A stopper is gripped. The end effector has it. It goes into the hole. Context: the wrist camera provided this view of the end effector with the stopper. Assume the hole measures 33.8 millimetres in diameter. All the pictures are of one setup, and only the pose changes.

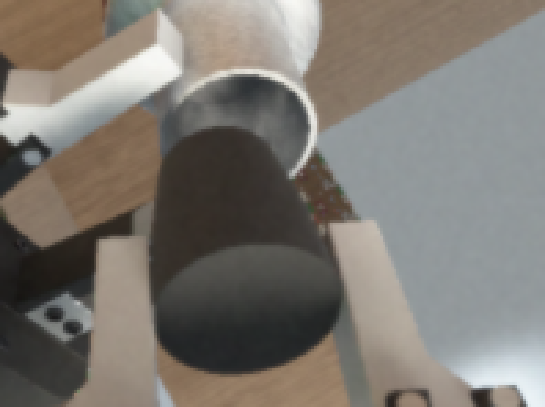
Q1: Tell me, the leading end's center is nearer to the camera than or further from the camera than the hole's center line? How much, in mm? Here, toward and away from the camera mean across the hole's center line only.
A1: 2.0 mm further
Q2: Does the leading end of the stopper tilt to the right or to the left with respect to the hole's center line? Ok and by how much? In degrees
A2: 1° left
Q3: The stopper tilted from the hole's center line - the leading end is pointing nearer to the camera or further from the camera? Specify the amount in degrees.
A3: 0°
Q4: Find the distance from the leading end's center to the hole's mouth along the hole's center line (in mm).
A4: 9.6

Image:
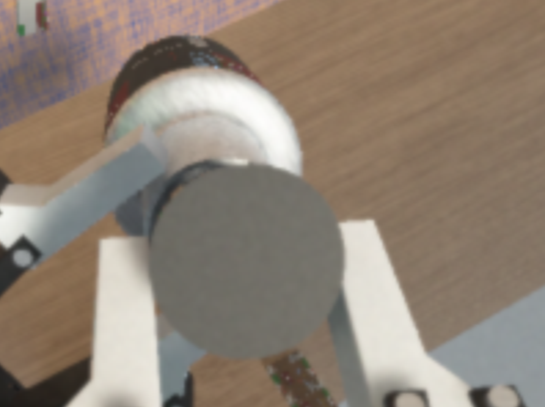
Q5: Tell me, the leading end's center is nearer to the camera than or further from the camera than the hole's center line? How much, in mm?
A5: 0.0 mm
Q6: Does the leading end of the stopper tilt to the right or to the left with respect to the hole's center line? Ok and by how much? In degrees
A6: 4° left
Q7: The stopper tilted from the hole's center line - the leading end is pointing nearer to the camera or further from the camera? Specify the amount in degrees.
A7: 15° further
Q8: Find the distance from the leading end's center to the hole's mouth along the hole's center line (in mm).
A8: 3.7

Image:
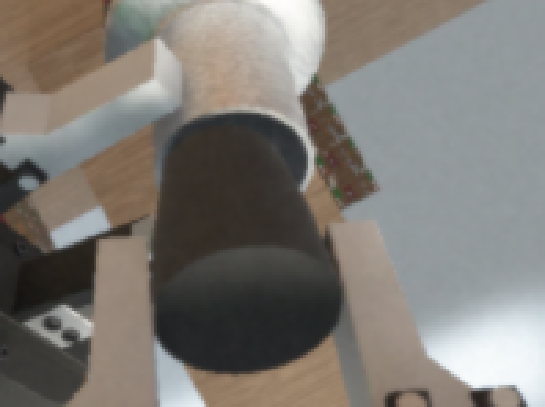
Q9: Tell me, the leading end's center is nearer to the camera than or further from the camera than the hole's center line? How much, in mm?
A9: 2.1 mm nearer
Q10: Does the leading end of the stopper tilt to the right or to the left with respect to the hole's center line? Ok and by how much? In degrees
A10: 1° left
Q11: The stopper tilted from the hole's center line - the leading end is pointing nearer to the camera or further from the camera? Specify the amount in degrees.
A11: 4° further
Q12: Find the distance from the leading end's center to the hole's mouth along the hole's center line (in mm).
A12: 3.3

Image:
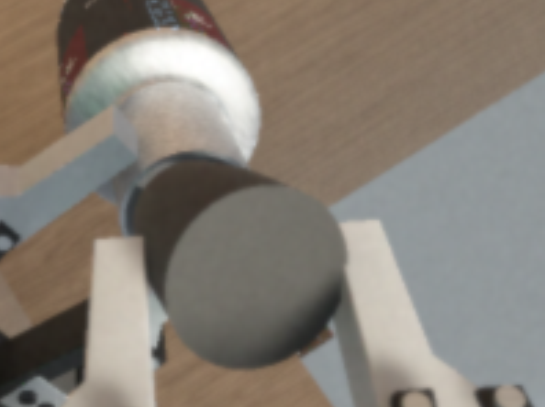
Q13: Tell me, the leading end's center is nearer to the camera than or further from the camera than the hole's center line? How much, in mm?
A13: 8.5 mm nearer
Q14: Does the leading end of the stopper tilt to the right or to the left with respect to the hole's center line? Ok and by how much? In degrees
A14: 12° left
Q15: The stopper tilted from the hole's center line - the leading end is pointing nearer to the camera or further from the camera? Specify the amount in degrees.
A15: 13° further
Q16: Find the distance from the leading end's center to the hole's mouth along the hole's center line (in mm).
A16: 14.4

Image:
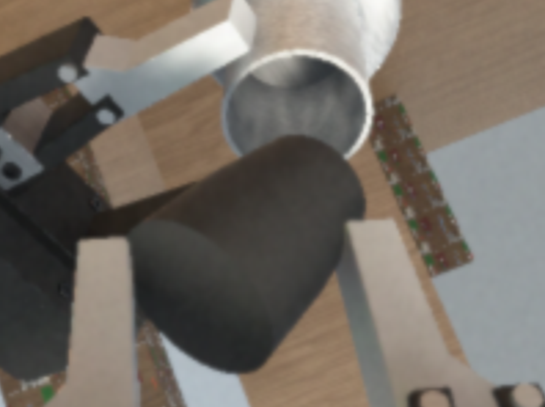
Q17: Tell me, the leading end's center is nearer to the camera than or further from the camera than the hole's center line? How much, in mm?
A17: 1.2 mm further
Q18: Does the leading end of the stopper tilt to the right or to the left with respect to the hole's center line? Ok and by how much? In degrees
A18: 32° right
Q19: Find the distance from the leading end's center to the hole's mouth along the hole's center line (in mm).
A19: 26.8

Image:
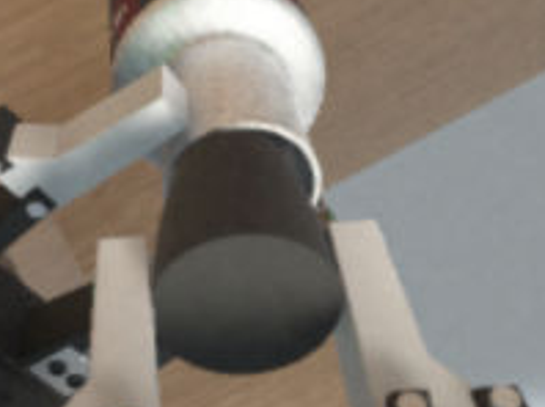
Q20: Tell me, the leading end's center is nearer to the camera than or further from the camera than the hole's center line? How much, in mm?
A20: 4.0 mm nearer
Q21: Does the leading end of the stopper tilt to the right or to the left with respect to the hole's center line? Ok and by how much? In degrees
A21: 3° right
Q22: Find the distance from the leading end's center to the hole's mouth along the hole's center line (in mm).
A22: 1.0

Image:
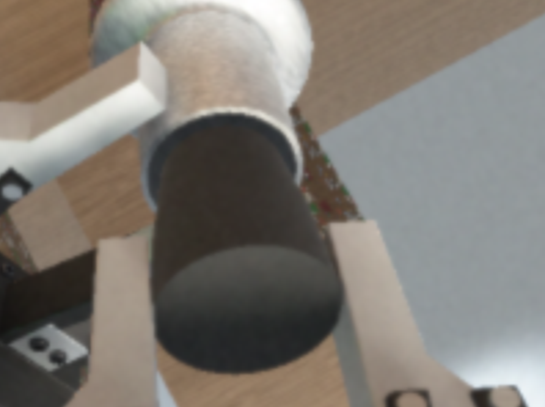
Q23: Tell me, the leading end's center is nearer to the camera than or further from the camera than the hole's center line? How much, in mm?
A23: 0.0 mm
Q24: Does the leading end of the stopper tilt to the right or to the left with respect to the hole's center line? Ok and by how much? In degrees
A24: 0°
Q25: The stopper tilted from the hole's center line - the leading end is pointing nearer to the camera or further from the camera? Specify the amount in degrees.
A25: 0°
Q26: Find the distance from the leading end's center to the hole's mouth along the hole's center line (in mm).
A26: 0.1

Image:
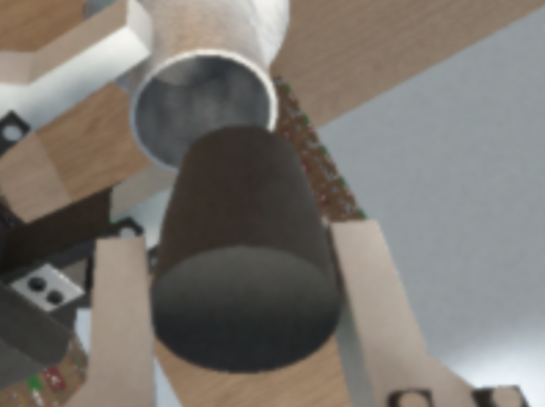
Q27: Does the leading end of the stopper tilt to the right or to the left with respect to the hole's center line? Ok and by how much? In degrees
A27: 7° right
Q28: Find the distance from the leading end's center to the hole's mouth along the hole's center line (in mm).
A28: 24.3
